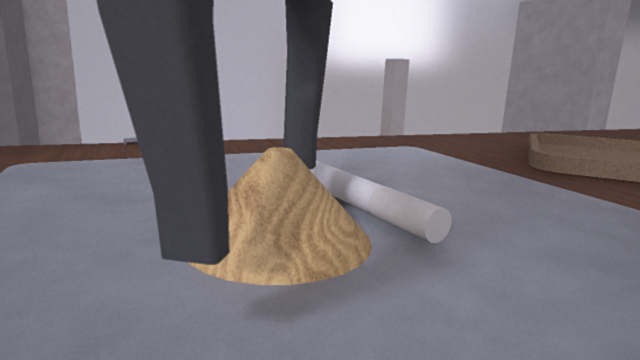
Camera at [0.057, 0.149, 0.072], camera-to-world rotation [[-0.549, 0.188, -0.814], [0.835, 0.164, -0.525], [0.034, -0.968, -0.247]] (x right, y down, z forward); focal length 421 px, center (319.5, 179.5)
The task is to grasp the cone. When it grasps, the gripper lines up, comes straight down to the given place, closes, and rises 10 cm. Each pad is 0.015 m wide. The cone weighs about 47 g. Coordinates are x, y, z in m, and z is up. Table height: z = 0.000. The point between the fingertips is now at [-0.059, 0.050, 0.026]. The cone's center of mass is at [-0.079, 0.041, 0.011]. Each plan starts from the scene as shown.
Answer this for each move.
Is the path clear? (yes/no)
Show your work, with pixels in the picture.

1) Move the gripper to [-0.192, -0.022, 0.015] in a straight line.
Path of the gripper's tip: [264, 196] to [309, 152]
Height above the table: 0.026 m to 0.015 m
After 0.052 m, a finger hits the cone at [266, 202].
Answer: no

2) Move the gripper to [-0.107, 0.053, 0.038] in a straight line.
Path of the gripper's tip: [264, 196] to [339, 148]
Height above the table: 0.026 m to 0.038 m
Nothing is in the way.
Answer: yes

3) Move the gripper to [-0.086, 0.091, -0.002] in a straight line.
Path of the gripper's tip: [264, 196] to [389, 271]
Height above the table: 0.026 m to -0.002 m
After 0.033 m, a finger hits the marker at [369, 199].
Answer: no

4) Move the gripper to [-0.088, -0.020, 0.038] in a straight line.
Path of the gripper's tip: [264, 196] to [197, 135]
Height above the table: 0.026 m to 0.038 m
Nothing is in the way.
Answer: yes

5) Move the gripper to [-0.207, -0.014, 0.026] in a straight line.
Path of the gripper's tip: [264, 196] to [330, 136]
Height above the table: 0.026 m to 0.026 m
After 0.055 m, a finger hits the cone at [271, 191].
Answer: no
